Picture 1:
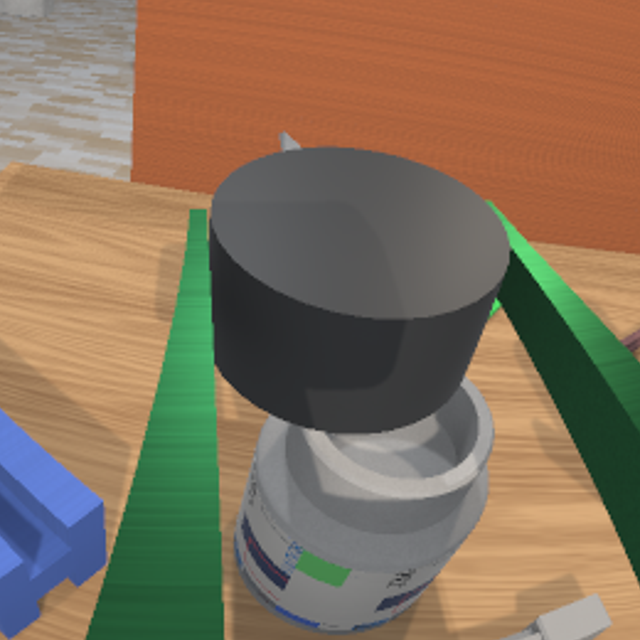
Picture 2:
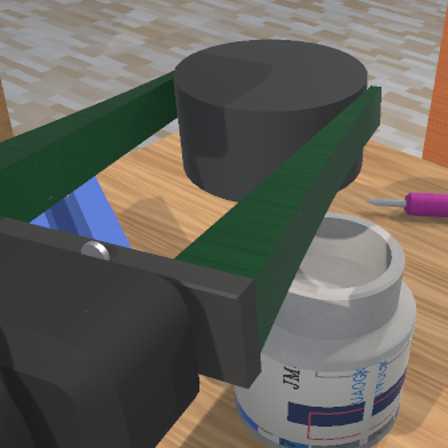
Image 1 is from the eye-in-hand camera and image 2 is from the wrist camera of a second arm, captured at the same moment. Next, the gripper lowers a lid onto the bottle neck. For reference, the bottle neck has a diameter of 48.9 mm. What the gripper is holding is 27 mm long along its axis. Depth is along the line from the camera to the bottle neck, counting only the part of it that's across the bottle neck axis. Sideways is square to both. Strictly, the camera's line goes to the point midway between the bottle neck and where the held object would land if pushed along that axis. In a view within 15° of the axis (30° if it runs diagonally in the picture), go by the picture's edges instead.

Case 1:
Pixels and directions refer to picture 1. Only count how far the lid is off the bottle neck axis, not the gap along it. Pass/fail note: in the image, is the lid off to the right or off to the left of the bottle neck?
Off to the left

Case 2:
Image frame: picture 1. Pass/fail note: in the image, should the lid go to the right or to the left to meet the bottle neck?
To the right

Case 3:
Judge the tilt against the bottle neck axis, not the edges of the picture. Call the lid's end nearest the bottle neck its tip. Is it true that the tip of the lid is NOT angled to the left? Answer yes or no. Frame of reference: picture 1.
yes

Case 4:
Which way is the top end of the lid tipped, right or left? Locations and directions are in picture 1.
It's tipped left.

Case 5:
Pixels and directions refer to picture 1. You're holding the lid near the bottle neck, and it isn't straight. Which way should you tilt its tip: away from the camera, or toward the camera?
toward

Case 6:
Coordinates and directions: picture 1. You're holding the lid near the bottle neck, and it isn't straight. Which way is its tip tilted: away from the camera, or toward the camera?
away
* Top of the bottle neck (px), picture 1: [399, 410]
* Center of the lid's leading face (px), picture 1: [339, 329]
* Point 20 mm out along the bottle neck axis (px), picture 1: [425, 349]
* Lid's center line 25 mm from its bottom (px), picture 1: [361, 225]
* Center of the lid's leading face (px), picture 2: [273, 160]
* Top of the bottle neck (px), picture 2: [329, 250]
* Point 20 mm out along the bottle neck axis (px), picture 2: [334, 195]
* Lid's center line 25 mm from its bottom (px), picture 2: [271, 79]
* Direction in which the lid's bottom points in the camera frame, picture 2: [-0.02, 0.77, 0.64]
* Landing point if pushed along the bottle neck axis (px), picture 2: [271, 232]
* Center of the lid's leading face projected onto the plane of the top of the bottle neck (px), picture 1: [314, 412]

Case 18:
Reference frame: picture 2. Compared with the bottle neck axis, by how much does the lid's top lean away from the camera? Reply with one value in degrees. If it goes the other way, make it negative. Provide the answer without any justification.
0

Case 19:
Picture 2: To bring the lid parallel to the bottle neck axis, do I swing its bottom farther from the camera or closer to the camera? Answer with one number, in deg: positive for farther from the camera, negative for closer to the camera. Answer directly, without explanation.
0
